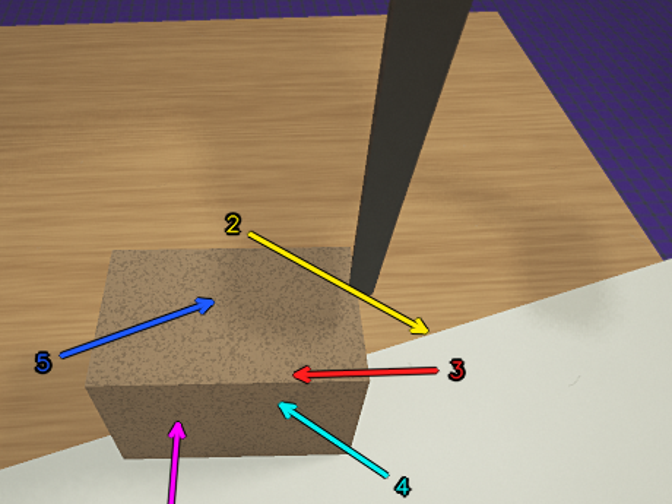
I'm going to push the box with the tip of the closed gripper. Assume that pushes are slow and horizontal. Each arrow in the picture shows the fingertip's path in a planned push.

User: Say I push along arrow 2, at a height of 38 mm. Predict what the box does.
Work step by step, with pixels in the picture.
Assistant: The push goes from (250, 234) to (425, 331).
In the picture, it goes mostly right.
The center of mass is at (234, 355). Projected to the push's height, it's at (233, 341).
The push's line passes above the center of mass.
Pushing right, above the center of mass, turns it clockwise.
Answer: It slides, and turns clockwise by about 20° (seen from above).
